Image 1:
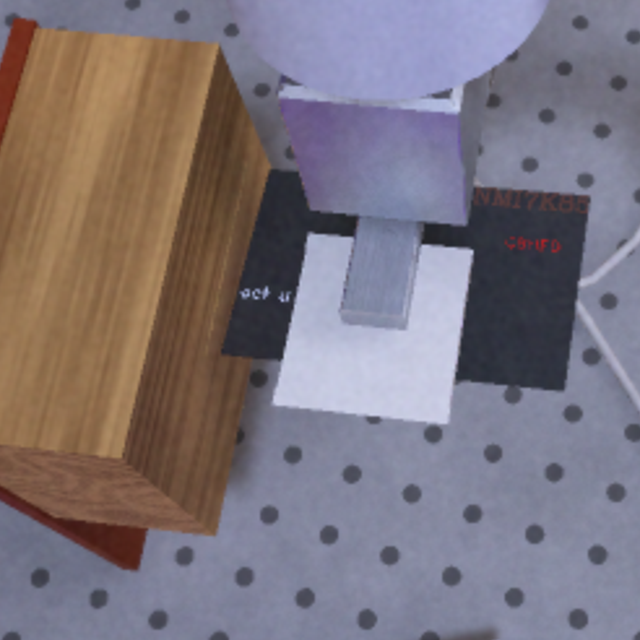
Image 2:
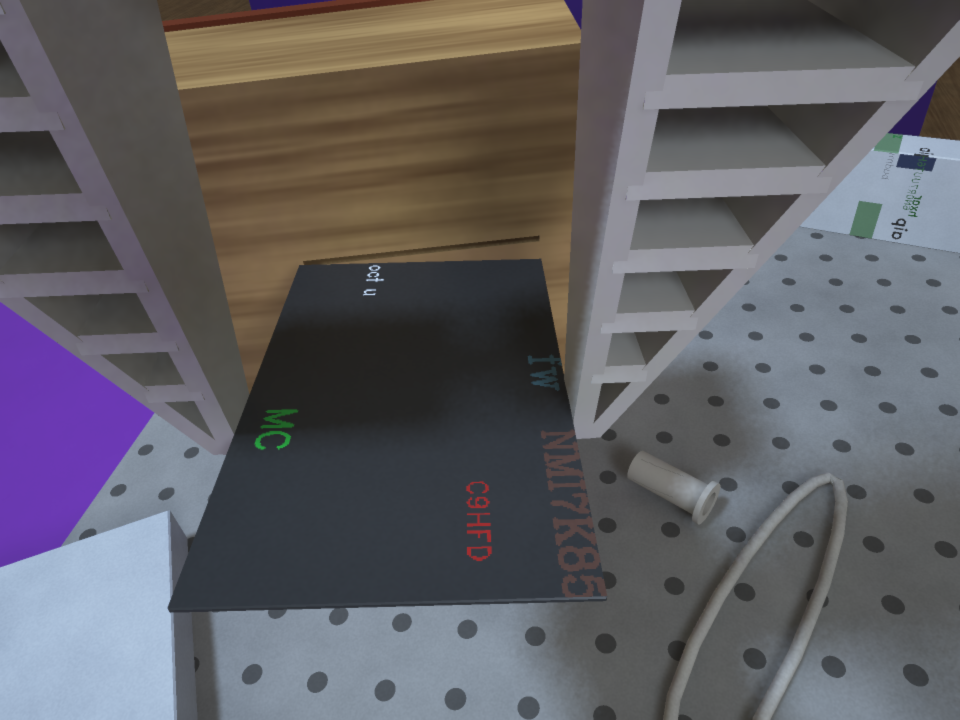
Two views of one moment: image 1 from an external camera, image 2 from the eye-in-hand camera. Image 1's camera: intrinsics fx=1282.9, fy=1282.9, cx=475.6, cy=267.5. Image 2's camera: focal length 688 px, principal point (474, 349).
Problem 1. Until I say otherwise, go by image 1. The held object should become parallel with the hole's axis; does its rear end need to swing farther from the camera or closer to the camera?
farther
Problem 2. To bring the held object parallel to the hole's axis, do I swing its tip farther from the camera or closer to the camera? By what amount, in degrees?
4° closer
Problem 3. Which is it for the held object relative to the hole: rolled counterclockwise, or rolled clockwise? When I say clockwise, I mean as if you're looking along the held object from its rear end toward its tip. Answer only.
clockwise
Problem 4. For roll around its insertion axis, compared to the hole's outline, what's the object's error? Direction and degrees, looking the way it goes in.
Clockwise 5°
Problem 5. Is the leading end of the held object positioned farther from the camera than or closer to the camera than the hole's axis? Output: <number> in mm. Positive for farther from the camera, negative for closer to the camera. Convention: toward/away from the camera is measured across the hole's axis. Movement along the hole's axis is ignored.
-0.1
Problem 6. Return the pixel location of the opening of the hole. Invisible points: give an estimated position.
(226, 256)
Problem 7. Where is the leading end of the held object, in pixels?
(246, 258)
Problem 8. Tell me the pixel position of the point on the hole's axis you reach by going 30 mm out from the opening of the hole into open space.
(340, 268)
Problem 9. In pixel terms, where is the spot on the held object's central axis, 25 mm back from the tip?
(339, 267)
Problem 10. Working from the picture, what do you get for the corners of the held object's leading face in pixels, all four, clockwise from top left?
(268, 173), (268, 175), (222, 349), (221, 348)
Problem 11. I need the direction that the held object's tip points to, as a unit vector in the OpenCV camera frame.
[-0.98, -0.09, 0.16]
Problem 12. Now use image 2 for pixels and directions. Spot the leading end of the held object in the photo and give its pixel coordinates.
(420, 263)
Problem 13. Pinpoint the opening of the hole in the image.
(421, 251)
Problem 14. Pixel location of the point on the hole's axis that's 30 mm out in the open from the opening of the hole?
(418, 332)
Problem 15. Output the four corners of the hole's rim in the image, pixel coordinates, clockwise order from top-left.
(306, 260), (535, 235), (536, 241), (308, 266)
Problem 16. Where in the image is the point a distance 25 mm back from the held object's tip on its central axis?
(414, 326)
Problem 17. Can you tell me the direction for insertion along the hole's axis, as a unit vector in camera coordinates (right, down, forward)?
[-0.04, -0.64, 0.77]
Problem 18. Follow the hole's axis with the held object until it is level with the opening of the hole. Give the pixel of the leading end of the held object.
(420, 250)
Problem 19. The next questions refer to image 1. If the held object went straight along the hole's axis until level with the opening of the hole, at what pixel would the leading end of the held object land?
(226, 256)
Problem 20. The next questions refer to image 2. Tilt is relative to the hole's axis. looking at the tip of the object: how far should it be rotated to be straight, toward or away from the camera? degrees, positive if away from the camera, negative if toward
-3°
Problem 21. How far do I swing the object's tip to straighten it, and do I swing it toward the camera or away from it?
3°, toward the camera
